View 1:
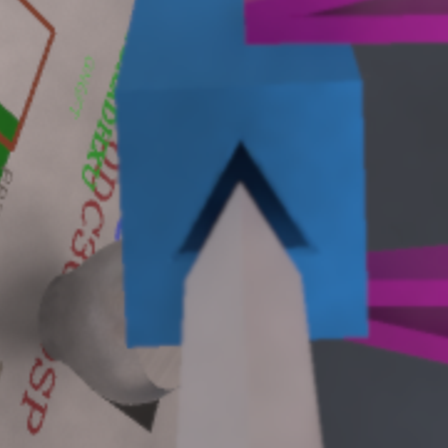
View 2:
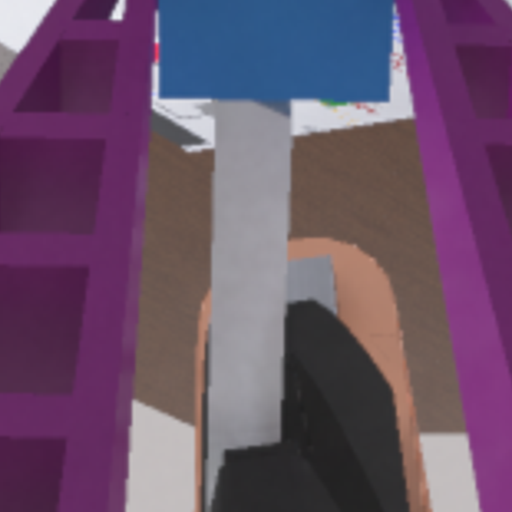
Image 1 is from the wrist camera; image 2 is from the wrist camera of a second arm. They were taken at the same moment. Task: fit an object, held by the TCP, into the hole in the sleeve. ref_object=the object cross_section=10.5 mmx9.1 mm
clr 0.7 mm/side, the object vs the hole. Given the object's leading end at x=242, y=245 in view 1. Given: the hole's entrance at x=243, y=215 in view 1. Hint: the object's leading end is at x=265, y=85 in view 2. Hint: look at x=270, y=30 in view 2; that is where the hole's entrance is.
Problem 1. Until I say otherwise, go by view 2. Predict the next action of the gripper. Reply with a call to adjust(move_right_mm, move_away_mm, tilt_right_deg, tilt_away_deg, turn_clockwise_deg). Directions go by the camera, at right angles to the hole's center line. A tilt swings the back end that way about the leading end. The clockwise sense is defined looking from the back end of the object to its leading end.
adjust(0.4, -0.2, 0, 0, 0)
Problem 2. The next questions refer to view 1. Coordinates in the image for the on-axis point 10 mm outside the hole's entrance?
x=244, y=258
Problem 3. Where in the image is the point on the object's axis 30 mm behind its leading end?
x=247, y=413
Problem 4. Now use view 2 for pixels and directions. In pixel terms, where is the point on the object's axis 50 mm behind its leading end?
x=254, y=411
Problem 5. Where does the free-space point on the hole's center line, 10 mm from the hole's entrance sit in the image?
x=268, y=101
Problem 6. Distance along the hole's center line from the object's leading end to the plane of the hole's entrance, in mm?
8 mm
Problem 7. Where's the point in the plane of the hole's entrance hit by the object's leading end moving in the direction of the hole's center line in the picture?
x=267, y=29
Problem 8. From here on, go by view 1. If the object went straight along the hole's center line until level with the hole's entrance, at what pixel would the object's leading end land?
x=240, y=211
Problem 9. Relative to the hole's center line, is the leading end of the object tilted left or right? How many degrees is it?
0°
